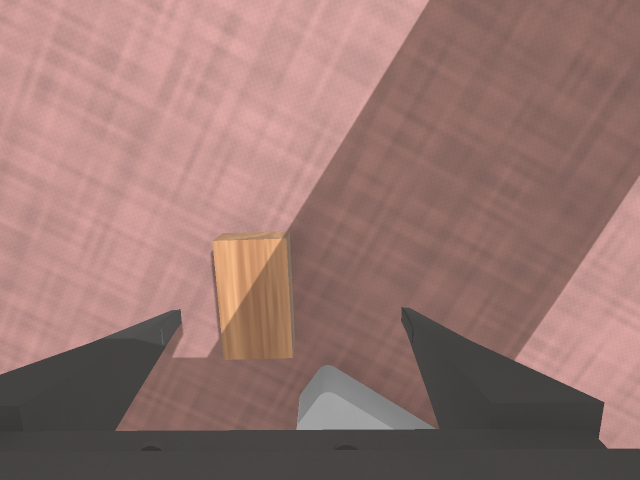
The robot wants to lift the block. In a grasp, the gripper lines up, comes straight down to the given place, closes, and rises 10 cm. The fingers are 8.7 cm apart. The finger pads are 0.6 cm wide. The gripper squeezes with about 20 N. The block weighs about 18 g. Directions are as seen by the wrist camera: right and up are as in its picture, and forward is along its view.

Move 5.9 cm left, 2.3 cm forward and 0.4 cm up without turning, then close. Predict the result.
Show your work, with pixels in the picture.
Open fingertips: [70, 298] and [260, 296]
Their height above the table: 1.2 cm
Way in: a finger hits the block at [260, 306].
Answer: A finger hits the block on the way in.
